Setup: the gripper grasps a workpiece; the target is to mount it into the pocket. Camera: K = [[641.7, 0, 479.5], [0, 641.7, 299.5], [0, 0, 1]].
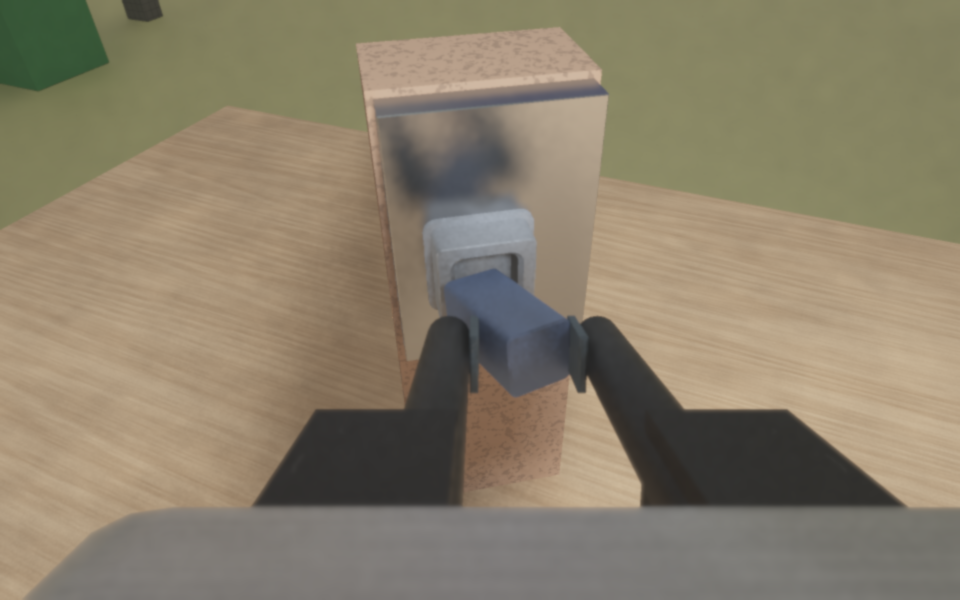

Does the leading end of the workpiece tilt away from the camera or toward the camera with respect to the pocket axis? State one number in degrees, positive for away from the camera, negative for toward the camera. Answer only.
9
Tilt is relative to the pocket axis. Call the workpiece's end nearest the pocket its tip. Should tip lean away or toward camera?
toward
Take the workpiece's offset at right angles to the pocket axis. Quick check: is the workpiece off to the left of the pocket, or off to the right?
It's off to the left.
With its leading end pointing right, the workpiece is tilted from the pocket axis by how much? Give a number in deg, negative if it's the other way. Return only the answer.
-19
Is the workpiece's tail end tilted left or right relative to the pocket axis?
Right
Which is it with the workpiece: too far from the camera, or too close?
Too far from the camera, 0.8 mm.
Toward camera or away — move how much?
0.8 mm toward the camera.
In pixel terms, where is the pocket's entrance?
x=487, y=285
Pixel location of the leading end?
x=473, y=301
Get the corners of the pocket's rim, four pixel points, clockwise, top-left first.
x=454, y=263, x=519, y=255, x=518, y=305, x=457, y=314
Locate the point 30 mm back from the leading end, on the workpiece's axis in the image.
x=530, y=349
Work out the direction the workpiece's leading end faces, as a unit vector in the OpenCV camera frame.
[-0.46, -0.38, 0.80]
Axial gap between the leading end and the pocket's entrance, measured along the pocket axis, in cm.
0.38 cm
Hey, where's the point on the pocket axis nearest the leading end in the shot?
x=490, y=293
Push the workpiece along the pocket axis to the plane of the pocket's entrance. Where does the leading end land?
x=470, y=293
